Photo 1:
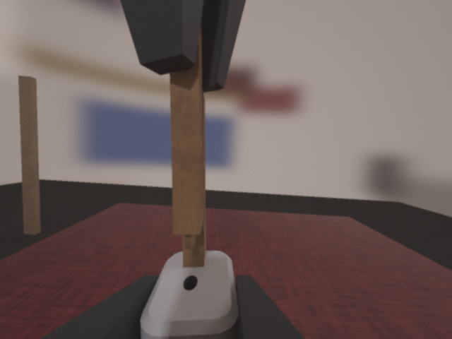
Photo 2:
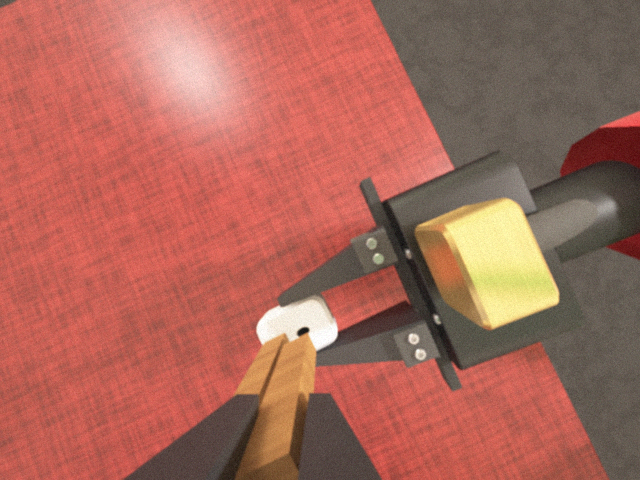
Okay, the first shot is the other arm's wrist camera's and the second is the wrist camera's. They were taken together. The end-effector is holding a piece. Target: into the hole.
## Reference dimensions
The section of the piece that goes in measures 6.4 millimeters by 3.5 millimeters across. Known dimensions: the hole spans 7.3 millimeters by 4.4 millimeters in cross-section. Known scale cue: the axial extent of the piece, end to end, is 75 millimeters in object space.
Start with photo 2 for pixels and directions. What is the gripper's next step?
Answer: It's lined up and straight, so push it straight in.
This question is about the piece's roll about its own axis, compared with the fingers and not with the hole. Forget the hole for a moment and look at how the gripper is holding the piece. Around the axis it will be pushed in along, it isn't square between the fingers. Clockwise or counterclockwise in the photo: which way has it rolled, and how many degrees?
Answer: counterclockwise, 26 degrees
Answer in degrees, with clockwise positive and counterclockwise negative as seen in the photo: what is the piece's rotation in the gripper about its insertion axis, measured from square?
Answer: -26°
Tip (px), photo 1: (190, 245)
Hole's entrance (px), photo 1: (190, 282)
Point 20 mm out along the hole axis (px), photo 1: (189, 227)
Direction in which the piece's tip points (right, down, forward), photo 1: [0.00, 1.00, 0.08]
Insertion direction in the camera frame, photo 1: [0.00, 1.00, 0.08]
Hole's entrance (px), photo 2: (303, 331)
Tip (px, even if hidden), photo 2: (301, 341)
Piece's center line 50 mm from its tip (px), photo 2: (287, 406)
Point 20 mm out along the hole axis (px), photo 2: (299, 346)
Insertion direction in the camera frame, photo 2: [0.01, 0.01, 1.00]
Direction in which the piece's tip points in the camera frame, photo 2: [0.01, 0.01, 1.00]
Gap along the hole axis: 13.7 mm
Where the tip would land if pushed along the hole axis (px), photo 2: (303, 331)
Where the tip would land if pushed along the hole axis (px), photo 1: (190, 282)
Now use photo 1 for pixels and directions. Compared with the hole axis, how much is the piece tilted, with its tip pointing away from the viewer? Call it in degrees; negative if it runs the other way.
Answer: 0
